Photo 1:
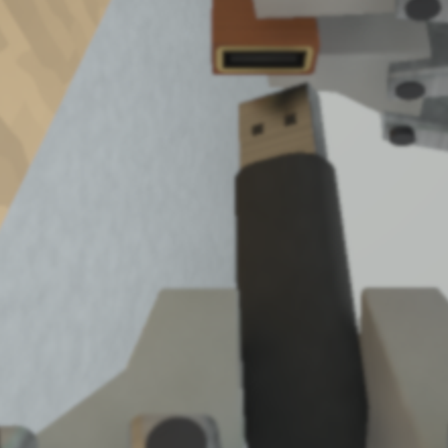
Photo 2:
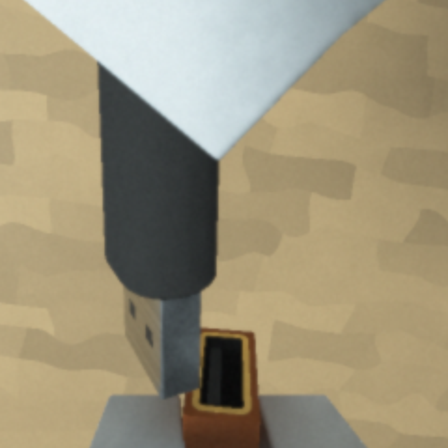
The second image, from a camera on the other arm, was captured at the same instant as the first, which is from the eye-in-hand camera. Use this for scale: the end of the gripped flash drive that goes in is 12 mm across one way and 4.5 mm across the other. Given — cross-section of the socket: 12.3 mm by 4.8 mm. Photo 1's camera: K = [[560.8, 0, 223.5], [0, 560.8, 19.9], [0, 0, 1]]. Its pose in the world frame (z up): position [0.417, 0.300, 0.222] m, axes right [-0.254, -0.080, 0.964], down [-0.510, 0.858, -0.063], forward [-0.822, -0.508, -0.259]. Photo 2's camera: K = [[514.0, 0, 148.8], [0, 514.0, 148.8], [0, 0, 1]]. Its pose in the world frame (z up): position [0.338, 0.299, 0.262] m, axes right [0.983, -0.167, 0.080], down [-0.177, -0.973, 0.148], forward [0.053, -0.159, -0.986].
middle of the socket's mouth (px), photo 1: (264, 59)
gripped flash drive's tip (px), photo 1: (278, 98)
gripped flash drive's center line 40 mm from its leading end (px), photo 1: (302, 415)
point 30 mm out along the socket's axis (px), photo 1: (277, 275)
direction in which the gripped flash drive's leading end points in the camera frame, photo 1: [0.00, -0.76, 0.65]
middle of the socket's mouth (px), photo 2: (222, 368)
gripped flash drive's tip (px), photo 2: (159, 360)
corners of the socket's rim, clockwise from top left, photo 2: (204, 335), (242, 338), (244, 410), (198, 405)
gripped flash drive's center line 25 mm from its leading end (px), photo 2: (158, 151)
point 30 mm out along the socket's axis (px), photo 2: (229, 121)
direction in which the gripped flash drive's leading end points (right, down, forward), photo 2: [0.01, 0.96, 0.27]
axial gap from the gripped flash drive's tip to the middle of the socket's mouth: 2 mm
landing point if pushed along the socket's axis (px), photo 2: (159, 377)
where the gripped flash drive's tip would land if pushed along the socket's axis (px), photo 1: (277, 86)
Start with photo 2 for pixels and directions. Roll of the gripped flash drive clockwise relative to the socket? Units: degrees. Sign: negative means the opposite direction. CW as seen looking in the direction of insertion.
-31
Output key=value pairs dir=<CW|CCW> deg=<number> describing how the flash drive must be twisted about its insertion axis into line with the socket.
dir=CW deg=31
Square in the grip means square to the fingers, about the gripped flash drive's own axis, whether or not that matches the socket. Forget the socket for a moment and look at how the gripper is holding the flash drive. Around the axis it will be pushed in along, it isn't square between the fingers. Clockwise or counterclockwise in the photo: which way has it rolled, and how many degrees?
counterclockwise, 31 degrees
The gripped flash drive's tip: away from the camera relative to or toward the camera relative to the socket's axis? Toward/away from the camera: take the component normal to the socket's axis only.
toward
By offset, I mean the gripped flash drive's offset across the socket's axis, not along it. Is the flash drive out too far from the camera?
No
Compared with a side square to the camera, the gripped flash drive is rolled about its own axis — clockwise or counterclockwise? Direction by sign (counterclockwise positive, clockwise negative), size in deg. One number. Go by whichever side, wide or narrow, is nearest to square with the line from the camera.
22
